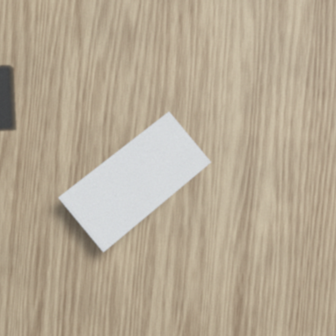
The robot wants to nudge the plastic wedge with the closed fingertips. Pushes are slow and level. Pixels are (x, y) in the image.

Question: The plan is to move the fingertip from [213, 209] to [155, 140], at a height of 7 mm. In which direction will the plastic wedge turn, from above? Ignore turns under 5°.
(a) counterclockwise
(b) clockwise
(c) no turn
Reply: a
